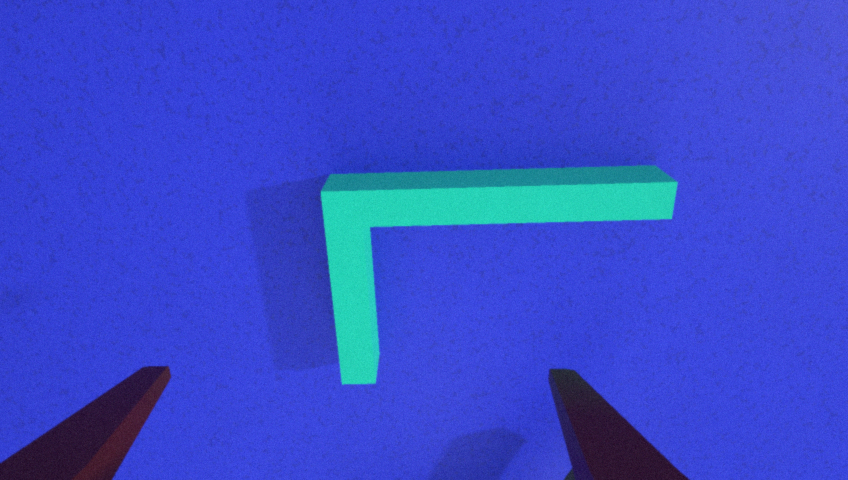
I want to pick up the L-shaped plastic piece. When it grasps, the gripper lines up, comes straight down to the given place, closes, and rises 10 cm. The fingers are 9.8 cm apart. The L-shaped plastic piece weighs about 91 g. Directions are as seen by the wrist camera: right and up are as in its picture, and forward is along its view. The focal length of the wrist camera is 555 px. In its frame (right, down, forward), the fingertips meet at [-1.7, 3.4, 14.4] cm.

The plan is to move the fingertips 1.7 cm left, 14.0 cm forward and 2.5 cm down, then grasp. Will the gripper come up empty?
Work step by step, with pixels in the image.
Open fingertips: [261, 355] and [453, 357]
Their height above the table: 1.5 cm
Way in: clear.
The fingers overlap it by 1.0 cm from their tips.
Width at the pads: 1.6 cm
Once gripped, the pads press on it head-on.
Weight: about 91 g
Center of mass: [441, 234], 7.8 cm horizontally from the middle of where it's gripped
The pads can hold that.
Answer: No.

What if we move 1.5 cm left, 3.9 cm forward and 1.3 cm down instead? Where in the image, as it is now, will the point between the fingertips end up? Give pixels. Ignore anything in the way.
[327, 385]

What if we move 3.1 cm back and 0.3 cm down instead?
[338, 423]
